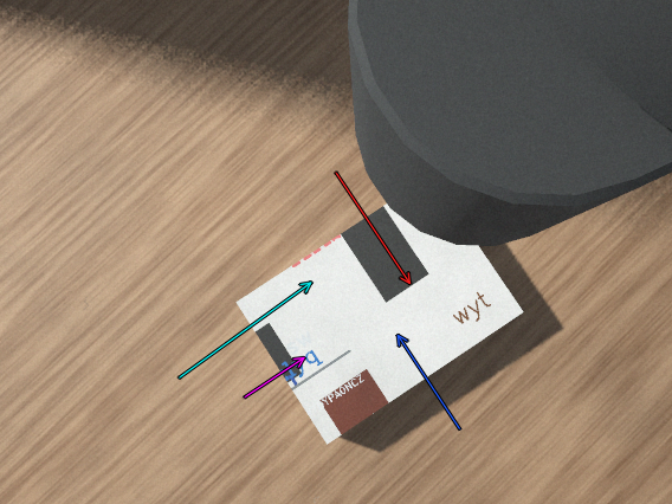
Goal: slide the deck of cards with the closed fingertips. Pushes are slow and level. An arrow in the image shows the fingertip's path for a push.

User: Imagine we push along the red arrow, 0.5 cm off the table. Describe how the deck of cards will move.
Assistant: It slides, and turns clockwise by about 25° (seen from above).
